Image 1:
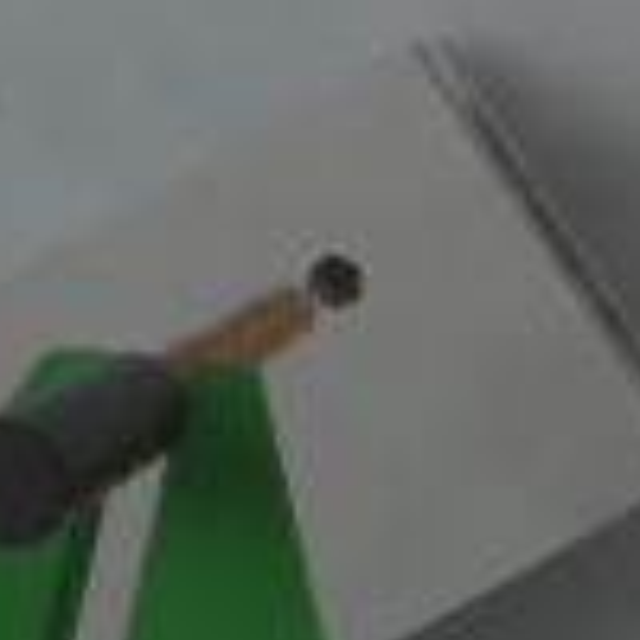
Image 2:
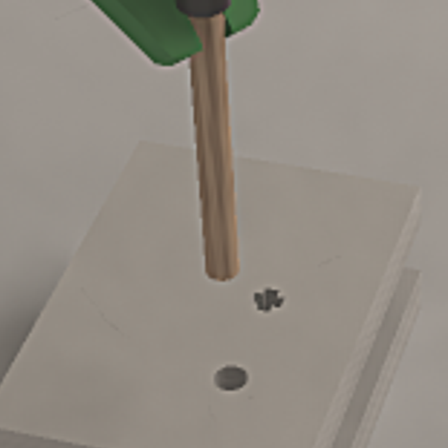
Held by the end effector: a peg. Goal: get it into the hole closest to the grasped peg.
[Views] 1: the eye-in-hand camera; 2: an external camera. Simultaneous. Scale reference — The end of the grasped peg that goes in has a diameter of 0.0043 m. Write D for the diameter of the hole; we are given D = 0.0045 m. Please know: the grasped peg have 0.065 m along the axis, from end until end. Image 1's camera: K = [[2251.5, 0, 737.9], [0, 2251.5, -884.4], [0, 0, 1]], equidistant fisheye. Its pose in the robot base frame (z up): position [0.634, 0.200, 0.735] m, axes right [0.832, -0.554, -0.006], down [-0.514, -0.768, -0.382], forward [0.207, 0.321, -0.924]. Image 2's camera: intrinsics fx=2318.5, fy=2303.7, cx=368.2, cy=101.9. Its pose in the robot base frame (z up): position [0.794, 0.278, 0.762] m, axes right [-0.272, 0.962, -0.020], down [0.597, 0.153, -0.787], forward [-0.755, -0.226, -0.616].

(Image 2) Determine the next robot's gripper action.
It's lined up and straight, so push it straight in.
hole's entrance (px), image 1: [335, 282]
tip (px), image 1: [288, 311]
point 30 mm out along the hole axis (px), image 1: [257, 332]
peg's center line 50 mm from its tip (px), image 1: [92, 431]
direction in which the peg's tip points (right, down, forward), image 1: [0.02, 0.38, 0.93]
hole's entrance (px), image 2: [230, 378]
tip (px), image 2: [222, 271]
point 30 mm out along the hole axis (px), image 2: [217, 204]
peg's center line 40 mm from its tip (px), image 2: [204, 12]
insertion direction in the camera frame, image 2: [0.02, 0.79, 0.62]
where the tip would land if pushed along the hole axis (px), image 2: [231, 377]
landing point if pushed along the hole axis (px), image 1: [334, 282]
